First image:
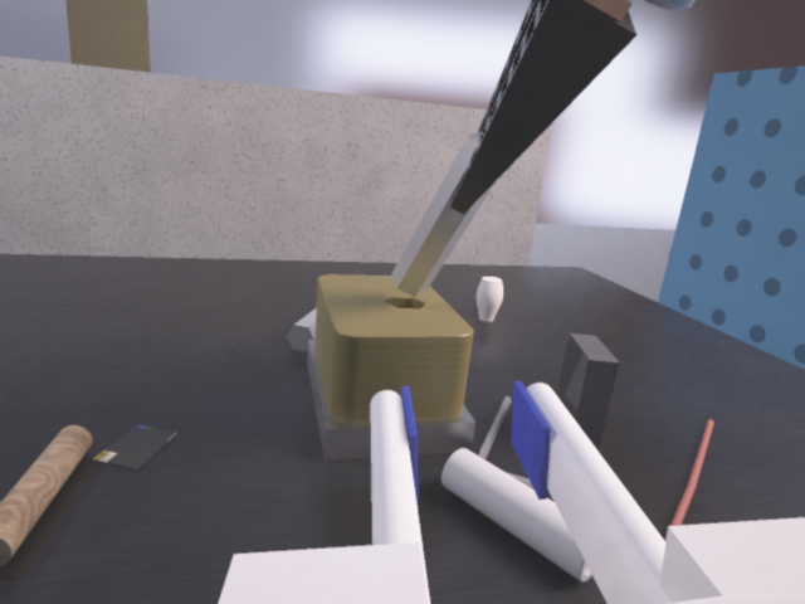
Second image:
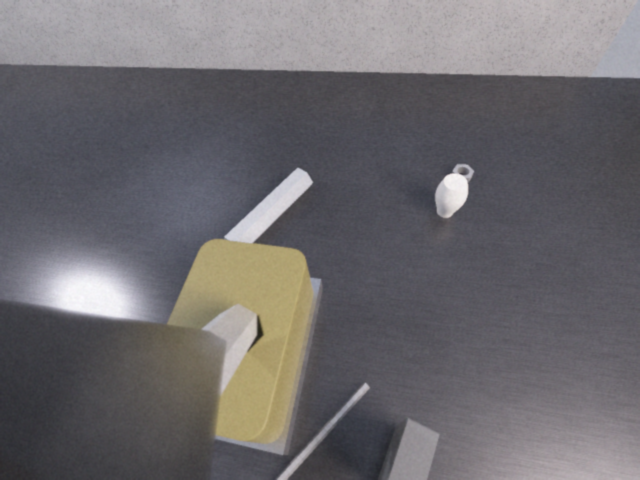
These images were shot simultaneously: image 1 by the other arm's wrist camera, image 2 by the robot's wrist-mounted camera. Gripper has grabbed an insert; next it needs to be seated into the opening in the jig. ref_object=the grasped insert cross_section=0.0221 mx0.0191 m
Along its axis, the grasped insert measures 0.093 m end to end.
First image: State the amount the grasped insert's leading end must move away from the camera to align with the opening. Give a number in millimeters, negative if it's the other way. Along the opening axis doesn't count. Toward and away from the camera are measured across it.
0.1
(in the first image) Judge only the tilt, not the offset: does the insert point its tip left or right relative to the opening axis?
left
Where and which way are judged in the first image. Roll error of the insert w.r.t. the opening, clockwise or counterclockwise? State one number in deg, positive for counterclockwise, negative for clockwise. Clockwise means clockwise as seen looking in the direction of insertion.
-20
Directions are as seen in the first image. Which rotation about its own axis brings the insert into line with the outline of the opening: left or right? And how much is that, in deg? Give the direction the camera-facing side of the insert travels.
20° right
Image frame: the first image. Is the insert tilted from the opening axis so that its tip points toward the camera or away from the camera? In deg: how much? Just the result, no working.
28° away
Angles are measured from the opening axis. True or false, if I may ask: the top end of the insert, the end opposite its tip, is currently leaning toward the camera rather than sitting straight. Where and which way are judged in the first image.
True
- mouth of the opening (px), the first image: (405, 302)
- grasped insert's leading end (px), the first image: (409, 281)
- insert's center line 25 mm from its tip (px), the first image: (427, 251)
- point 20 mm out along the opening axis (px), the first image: (409, 268)
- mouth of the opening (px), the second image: (243, 330)
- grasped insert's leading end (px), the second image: (238, 324)
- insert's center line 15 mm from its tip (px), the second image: (231, 332)
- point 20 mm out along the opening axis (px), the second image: (232, 318)
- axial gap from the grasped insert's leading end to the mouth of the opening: 12.2 mm
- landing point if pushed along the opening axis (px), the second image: (244, 331)
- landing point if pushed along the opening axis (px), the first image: (407, 302)
